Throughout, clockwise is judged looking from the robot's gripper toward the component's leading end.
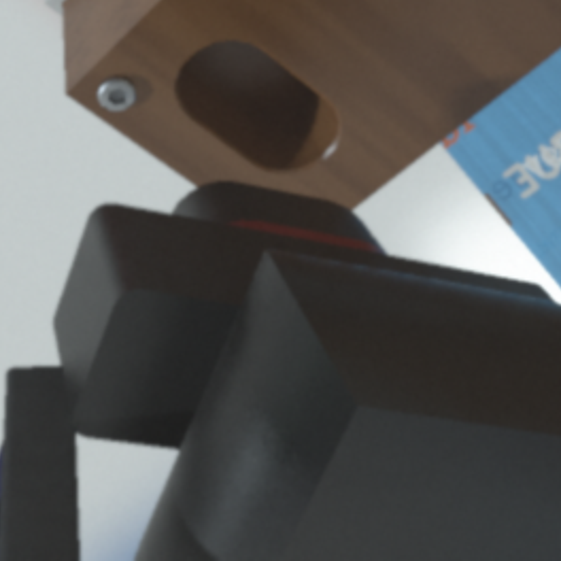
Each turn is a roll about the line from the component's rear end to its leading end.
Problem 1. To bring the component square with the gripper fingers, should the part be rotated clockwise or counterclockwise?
Counterclockwise
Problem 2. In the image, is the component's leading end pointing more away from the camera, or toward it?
Away
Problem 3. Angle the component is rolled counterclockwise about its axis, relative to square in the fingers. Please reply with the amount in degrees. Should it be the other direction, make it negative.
-17
